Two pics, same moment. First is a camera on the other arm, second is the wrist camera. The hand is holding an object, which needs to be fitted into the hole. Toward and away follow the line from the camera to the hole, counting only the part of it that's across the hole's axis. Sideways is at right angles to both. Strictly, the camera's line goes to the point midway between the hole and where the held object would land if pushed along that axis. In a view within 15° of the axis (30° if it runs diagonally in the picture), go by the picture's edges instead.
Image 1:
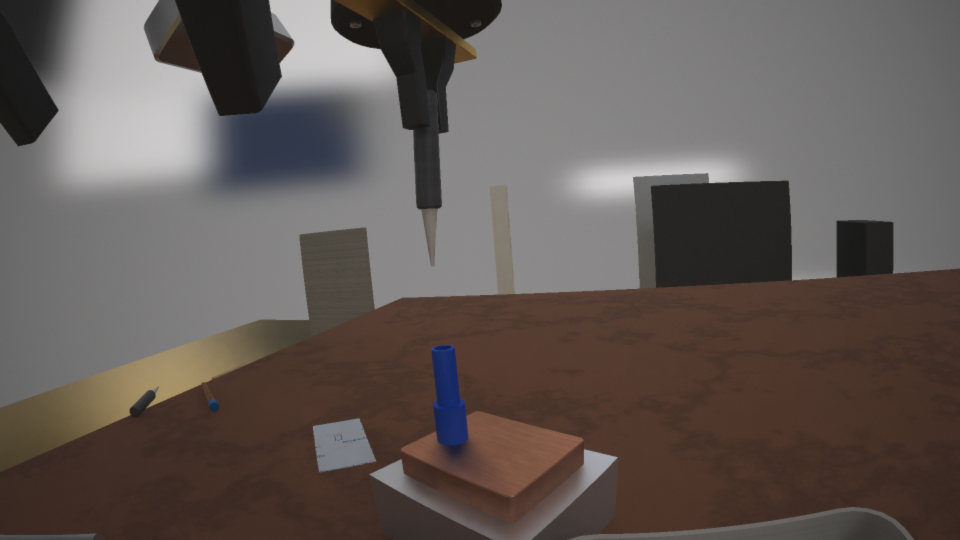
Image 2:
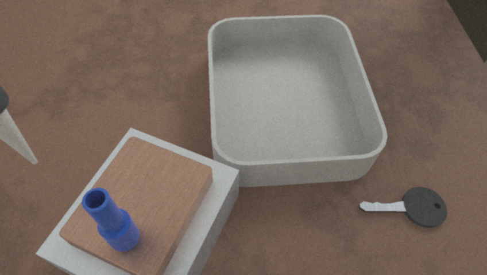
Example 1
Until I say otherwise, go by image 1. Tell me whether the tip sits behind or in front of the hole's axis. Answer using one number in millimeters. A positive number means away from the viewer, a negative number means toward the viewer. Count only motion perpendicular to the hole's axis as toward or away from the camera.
6.6
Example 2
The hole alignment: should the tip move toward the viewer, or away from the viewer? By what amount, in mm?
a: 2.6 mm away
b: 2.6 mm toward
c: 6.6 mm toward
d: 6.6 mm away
c
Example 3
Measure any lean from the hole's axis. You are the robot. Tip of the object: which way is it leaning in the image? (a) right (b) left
b
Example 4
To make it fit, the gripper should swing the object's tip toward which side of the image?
Right
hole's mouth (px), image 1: (442,347)
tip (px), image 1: (432,266)
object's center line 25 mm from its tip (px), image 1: (429,206)
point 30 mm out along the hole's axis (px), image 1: (435,276)
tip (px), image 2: (35,162)
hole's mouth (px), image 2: (95,199)
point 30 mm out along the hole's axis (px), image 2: (63,157)
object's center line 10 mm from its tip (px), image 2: (17,142)
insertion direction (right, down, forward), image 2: [-0.02, 0.56, 0.83]
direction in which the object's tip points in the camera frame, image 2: [0.00, 0.58, 0.82]
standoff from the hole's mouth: 33.6 mm
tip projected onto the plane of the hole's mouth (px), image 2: (77,208)
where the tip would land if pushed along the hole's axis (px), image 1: (440,343)
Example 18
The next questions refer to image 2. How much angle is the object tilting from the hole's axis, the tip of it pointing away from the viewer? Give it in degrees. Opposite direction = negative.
-2
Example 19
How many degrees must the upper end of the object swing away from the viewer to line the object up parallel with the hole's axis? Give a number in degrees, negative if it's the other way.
-2
